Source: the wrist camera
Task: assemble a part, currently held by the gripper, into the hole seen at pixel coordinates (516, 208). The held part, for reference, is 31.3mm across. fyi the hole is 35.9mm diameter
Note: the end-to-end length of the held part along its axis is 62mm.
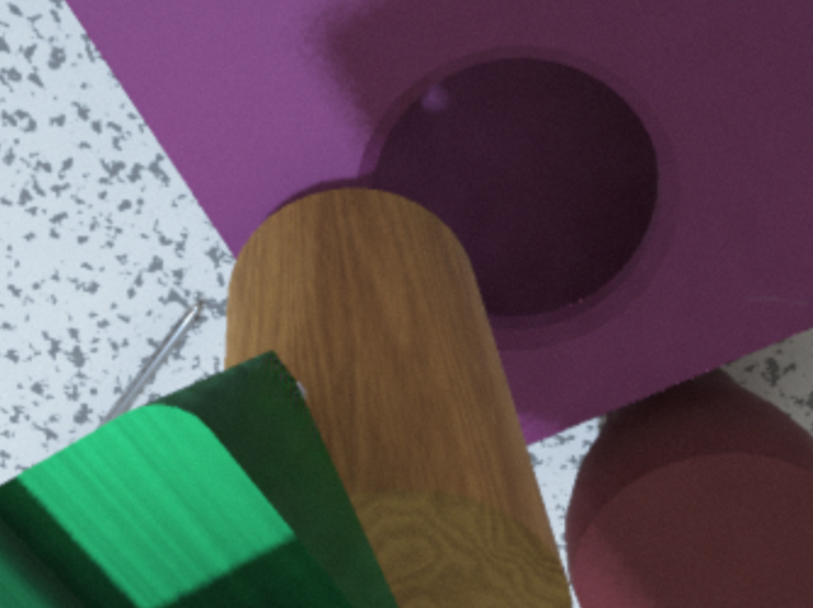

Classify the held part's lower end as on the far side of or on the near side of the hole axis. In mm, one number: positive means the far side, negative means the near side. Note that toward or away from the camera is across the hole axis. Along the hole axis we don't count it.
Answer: 12

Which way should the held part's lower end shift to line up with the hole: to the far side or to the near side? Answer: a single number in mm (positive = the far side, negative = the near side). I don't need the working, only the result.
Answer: -12
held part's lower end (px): (352, 305)
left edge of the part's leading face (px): (227, 308)
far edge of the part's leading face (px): (353, 411)
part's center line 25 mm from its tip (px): (366, 410)
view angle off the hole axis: 23.3°
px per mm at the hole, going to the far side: 7.6
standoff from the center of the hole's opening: 3 mm
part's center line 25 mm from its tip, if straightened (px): (337, 411)
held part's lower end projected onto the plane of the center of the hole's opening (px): (354, 293)
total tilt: 7.3°
